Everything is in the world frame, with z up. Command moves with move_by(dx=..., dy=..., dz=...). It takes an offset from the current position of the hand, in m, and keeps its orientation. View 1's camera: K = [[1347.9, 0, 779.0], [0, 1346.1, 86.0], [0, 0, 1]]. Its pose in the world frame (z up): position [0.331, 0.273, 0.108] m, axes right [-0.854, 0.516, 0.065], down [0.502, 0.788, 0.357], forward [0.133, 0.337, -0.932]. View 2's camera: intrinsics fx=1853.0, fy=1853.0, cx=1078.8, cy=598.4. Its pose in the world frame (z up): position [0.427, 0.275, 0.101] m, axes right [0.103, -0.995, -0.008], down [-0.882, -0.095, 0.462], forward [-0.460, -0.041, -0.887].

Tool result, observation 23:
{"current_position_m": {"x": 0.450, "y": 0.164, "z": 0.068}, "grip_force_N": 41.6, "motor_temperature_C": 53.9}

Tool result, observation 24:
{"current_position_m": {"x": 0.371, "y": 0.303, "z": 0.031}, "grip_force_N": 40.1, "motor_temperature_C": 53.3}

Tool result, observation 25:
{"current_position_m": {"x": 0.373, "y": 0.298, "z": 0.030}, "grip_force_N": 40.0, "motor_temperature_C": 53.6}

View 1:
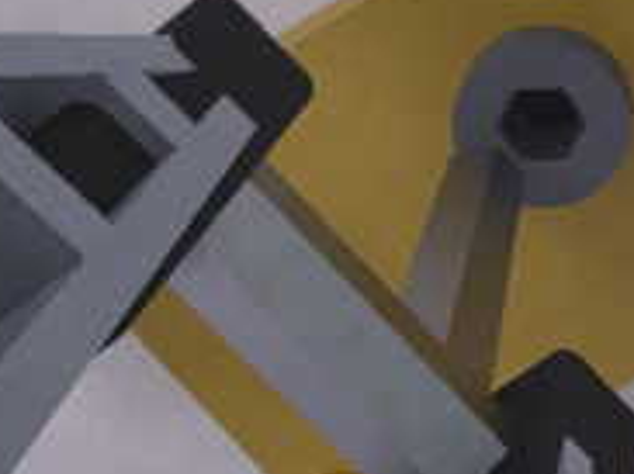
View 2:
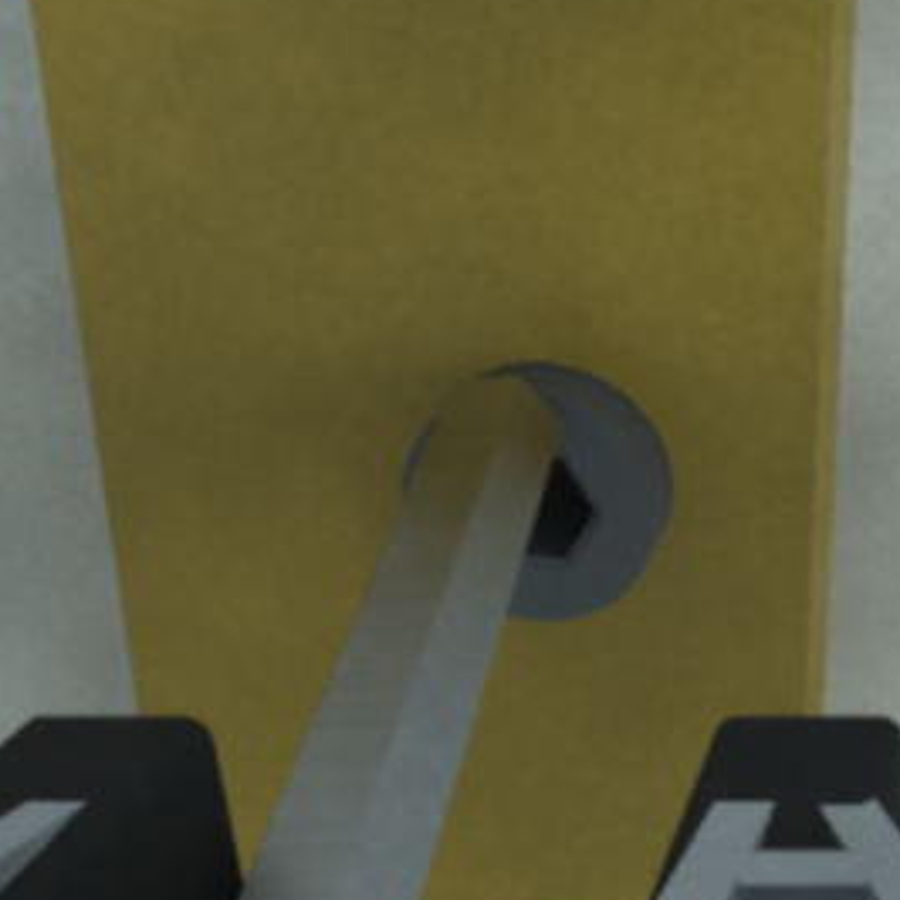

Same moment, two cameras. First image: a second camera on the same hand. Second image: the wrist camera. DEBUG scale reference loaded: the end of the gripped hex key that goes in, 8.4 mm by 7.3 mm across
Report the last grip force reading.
40.0 N
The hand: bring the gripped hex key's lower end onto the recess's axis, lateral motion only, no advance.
move_by(dx=-0.007, dy=-0.001, dz=0.000)
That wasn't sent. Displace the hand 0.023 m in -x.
move_by(dx=-0.023, dy=0.000, dz=0.000)
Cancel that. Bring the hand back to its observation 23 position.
move_by(dx=0.077, dy=-0.134, dz=0.038)
